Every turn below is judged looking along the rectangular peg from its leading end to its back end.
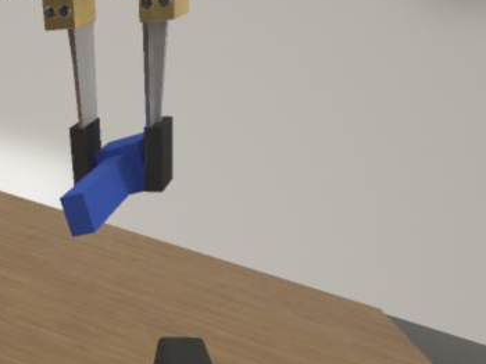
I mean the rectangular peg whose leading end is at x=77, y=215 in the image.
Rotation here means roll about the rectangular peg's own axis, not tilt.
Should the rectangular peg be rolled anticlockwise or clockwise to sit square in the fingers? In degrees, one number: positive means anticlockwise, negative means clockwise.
-15
